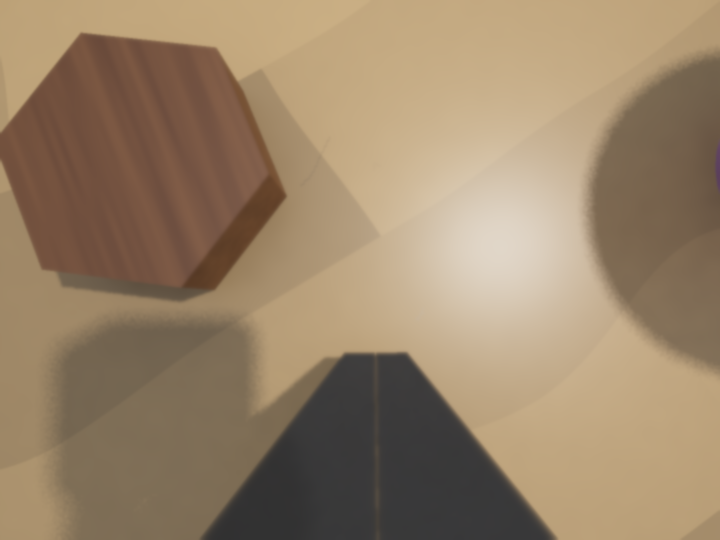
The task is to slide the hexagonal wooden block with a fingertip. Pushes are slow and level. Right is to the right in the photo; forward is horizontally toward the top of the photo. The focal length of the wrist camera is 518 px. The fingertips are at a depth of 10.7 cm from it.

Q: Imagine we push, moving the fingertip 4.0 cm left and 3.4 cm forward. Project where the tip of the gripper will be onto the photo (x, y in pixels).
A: (189, 202)

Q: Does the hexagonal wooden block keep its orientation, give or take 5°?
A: Yes

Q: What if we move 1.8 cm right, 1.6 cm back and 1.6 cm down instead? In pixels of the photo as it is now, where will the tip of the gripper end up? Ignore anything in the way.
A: (454, 426)
